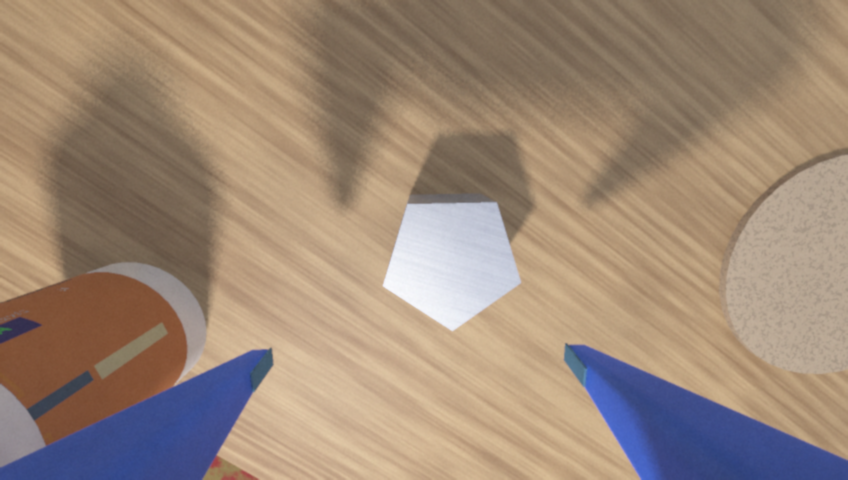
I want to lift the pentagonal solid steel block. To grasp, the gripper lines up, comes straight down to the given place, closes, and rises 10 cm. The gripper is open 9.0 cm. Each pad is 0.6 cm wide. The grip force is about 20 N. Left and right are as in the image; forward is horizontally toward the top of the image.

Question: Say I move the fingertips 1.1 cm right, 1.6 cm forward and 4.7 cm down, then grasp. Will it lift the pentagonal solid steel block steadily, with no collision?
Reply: Yes

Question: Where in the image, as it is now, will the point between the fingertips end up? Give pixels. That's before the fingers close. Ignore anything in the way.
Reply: (445, 262)

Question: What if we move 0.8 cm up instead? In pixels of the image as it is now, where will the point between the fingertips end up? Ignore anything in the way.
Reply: (419, 368)

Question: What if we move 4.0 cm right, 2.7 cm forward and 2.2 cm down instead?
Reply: (532, 251)

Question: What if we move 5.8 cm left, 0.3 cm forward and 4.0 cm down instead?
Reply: (276, 298)

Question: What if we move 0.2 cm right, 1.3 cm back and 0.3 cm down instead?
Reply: (426, 386)
